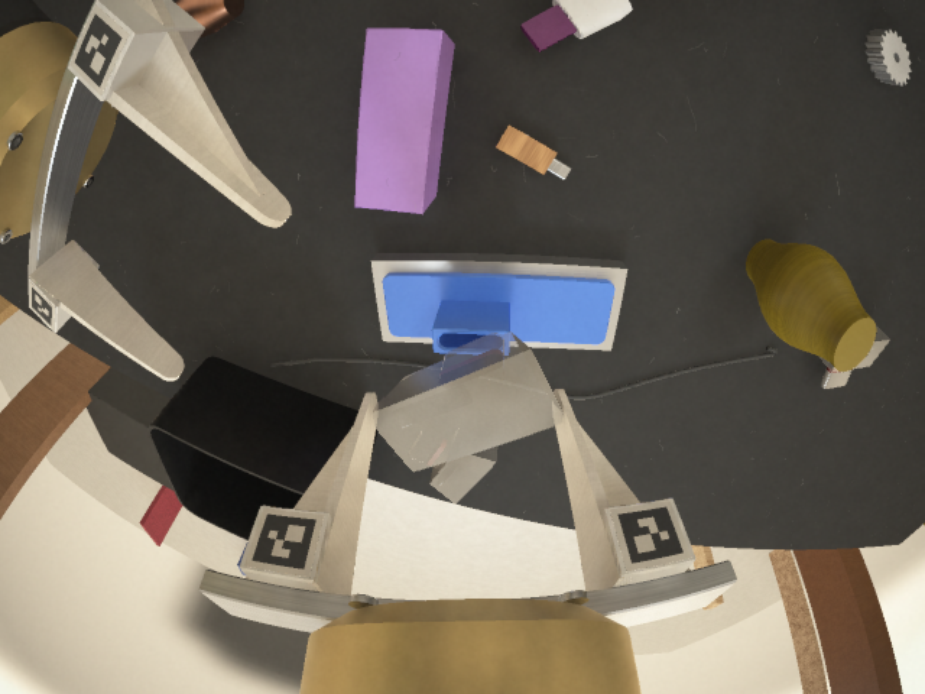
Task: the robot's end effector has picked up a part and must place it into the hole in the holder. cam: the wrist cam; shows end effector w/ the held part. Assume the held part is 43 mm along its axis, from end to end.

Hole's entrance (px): [470, 342]
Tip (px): [473, 348]
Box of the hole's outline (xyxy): [438, 334, 502, 350]
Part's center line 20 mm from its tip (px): [469, 377]
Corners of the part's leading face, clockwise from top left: [443, 353], [497, 330], [504, 342], [451, 365]
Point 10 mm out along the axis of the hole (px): [468, 357]
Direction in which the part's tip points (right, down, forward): [0.09, -0.49, 0.86]
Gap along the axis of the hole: 6 mm
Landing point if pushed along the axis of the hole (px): [474, 340]
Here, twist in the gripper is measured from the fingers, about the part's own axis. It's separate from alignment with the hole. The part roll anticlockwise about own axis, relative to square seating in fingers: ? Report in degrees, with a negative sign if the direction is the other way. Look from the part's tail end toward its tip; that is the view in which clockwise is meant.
28
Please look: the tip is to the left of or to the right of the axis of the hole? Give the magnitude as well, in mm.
Right, 2 mm
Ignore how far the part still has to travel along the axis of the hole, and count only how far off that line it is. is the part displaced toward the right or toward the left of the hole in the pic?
toward the right
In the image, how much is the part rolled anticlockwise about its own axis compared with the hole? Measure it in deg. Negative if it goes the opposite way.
28
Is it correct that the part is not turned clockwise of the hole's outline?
Yes
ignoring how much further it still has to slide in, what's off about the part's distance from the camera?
it's too close
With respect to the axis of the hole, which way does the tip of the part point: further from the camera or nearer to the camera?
Further
